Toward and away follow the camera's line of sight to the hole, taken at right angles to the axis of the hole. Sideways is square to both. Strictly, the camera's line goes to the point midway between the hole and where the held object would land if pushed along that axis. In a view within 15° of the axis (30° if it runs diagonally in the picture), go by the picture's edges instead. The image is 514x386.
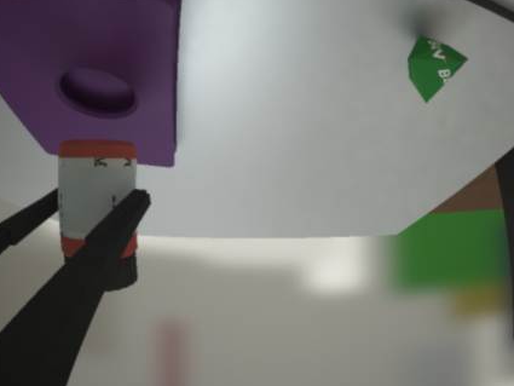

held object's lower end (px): (97, 141)
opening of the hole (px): (95, 96)
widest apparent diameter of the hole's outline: 78 px
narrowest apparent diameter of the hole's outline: 41 px
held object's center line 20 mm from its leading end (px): (97, 190)
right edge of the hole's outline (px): (133, 107)
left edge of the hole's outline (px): (58, 86)
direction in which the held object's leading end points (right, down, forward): [0.02, -1.00, -0.02]
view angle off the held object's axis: 86°
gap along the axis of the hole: 20 mm
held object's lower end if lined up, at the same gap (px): (83, 138)
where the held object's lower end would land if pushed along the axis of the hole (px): (108, 100)
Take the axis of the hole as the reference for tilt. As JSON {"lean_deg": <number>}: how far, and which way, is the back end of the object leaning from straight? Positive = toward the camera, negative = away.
{"lean_deg": -18}
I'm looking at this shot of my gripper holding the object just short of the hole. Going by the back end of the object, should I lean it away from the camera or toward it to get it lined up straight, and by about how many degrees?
Toward the camera, 18°
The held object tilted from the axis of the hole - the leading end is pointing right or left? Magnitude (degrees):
12° left
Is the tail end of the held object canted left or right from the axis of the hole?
right
